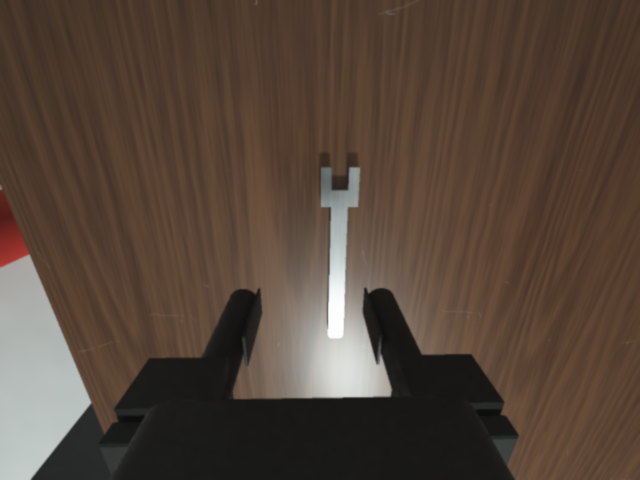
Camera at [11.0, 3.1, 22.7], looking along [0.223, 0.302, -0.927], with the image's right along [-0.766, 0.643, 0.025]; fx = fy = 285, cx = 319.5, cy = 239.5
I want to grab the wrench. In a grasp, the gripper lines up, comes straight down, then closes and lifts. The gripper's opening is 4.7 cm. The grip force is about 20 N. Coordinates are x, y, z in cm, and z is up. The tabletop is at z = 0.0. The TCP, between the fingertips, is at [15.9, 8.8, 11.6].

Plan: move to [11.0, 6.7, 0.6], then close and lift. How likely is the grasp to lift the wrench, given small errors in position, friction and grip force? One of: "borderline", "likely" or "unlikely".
borderline
